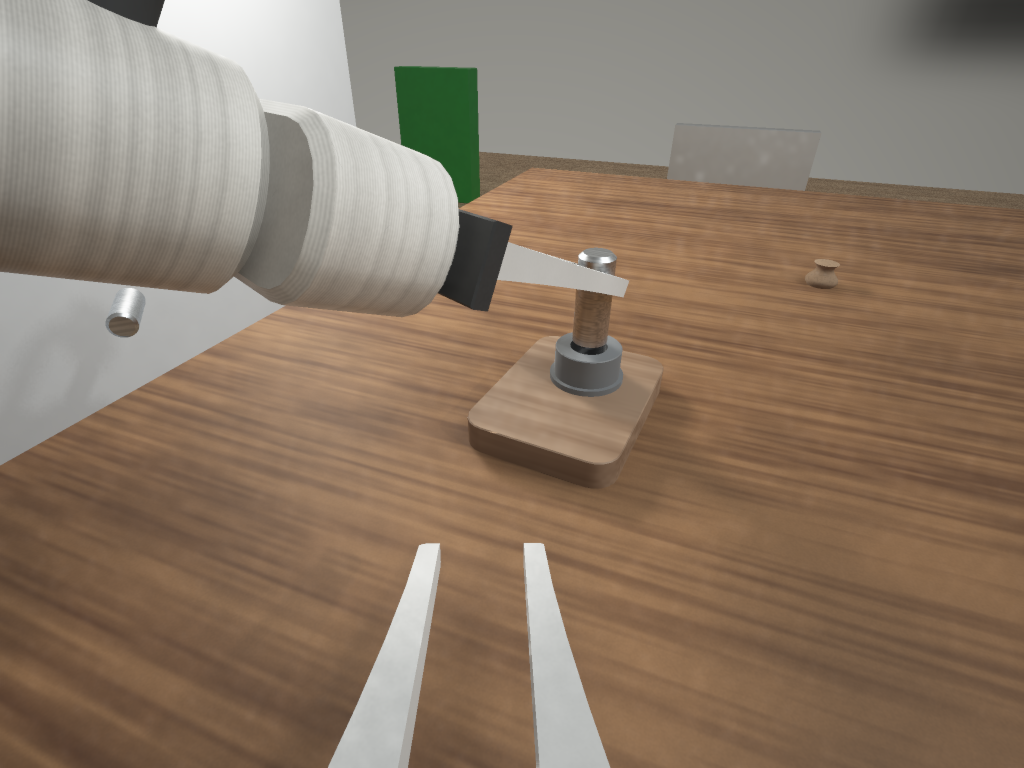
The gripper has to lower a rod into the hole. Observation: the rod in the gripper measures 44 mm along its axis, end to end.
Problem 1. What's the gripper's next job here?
It's lined up and straight, so guide it straight in.
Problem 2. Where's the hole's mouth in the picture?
(588, 345)
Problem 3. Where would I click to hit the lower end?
(589, 342)
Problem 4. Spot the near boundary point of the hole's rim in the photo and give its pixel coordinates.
(588, 354)
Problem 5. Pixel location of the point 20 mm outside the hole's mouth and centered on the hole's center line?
(592, 306)
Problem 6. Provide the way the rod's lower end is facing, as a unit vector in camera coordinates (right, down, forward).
[-0.01, 0.84, 0.54]
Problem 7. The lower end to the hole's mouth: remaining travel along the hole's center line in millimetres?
1.5 mm
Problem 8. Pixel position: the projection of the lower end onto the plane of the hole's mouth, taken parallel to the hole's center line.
(589, 345)
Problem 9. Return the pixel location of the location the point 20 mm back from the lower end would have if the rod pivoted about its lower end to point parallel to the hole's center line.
(593, 303)
